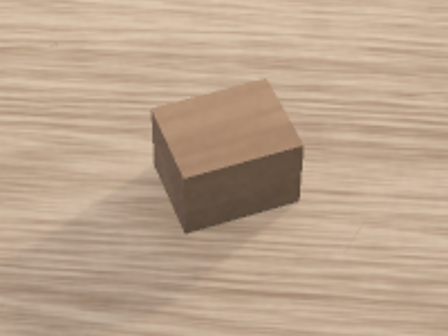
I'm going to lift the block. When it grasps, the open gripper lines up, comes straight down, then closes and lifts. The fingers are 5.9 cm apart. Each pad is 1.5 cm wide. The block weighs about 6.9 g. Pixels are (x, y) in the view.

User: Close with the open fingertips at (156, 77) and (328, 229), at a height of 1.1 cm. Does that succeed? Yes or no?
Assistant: Yes
